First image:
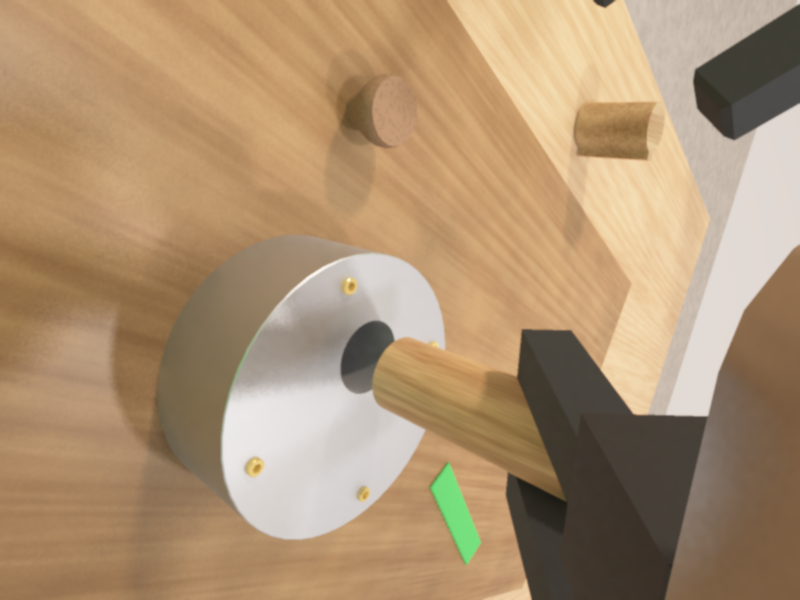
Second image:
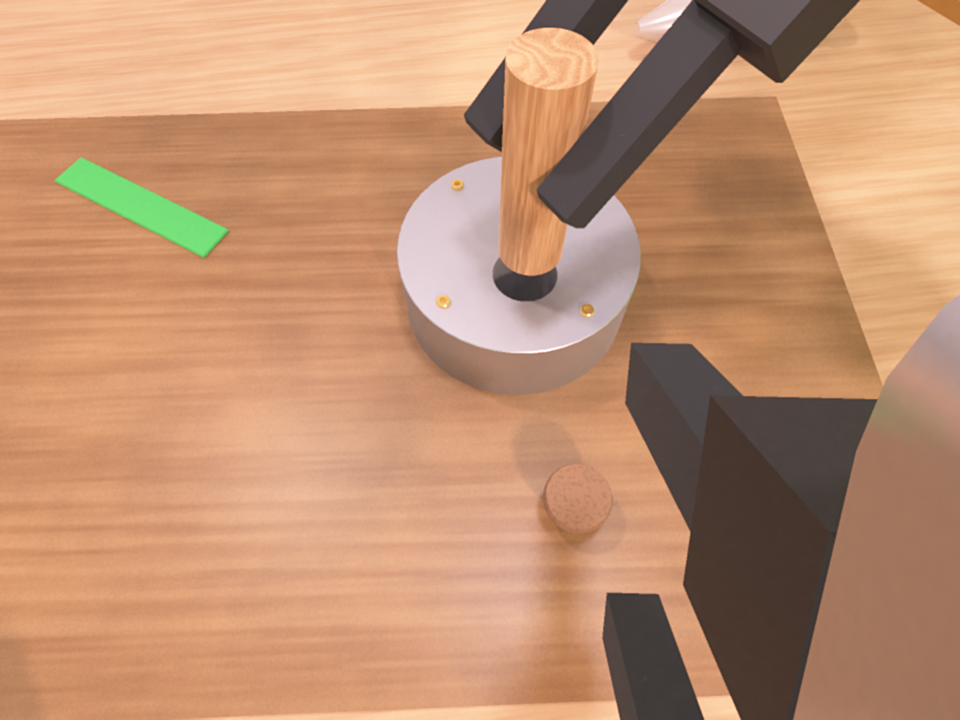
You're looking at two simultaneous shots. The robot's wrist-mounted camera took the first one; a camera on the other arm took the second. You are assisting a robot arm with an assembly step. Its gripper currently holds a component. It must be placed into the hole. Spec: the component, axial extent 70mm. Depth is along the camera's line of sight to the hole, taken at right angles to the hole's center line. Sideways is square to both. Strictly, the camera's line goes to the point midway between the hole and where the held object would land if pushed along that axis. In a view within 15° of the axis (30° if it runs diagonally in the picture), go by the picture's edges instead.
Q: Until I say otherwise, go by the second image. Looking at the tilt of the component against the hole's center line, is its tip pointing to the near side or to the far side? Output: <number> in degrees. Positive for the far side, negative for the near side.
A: 0
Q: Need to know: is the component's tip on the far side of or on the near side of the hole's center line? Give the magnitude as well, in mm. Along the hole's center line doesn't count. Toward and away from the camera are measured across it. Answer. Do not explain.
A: 0.9 mm to the far side
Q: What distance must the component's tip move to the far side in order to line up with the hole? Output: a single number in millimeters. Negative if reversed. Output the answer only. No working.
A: -0.9
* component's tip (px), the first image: [399, 373]
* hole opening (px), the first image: [369, 357]
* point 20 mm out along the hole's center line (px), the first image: [421, 379]
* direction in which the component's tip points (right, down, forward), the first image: [-0.74, -0.23, 0.64]
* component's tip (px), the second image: [530, 249]
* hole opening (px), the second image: [524, 274]
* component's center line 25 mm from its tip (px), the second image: [536, 195]
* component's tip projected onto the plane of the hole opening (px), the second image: [527, 272]
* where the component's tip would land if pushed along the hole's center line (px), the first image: [366, 358]
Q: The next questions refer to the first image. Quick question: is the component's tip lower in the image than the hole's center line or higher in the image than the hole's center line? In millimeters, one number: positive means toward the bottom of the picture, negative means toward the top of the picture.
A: 0.8
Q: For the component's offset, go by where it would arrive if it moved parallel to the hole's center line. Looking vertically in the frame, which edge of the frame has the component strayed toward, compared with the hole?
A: The bottom edge
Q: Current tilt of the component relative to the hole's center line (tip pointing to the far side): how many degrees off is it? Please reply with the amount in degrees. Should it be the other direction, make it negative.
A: 0
